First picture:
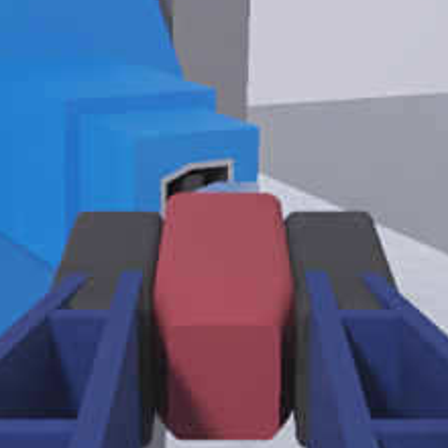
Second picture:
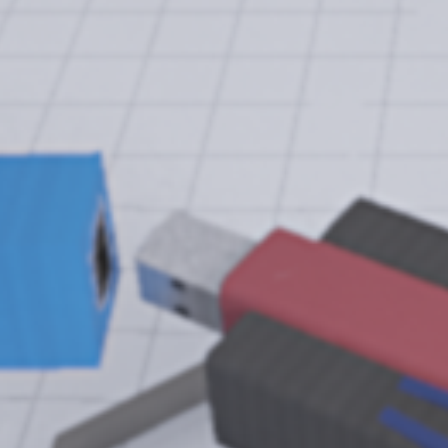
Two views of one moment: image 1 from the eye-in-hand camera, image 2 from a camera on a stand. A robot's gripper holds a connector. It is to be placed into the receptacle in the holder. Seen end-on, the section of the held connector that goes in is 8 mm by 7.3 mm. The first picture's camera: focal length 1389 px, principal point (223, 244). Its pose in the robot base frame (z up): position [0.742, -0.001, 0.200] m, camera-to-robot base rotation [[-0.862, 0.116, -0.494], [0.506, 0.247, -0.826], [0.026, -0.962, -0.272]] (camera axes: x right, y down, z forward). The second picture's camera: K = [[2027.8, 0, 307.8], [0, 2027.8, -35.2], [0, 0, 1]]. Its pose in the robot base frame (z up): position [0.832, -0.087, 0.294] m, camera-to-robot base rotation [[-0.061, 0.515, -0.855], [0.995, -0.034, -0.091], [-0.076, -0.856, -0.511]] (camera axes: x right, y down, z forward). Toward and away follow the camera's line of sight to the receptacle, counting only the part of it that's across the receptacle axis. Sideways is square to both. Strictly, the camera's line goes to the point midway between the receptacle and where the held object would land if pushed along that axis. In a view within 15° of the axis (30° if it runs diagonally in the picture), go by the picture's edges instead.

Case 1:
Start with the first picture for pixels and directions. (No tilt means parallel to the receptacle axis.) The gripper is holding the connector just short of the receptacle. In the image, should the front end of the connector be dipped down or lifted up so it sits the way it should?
down
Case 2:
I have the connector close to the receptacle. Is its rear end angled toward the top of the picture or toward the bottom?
Bottom
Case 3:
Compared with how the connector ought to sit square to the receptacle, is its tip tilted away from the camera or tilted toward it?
Away from the camera
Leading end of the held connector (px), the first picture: (223, 218)
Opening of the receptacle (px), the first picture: (196, 205)
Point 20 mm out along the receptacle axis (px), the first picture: (298, 252)
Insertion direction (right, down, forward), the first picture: [-0.51, -0.25, 0.83]
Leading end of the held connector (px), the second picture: (156, 257)
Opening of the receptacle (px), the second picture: (101, 259)
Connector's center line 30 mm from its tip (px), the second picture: (406, 361)
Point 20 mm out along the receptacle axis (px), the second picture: (294, 255)
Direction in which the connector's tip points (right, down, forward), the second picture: [-0.83, -0.26, 0.50]
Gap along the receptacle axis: 6 mm
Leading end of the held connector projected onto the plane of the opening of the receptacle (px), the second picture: (101, 259)
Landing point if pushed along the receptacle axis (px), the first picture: (197, 205)
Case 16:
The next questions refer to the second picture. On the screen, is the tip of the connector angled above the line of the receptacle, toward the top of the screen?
Yes
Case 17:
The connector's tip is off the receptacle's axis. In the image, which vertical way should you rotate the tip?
Down
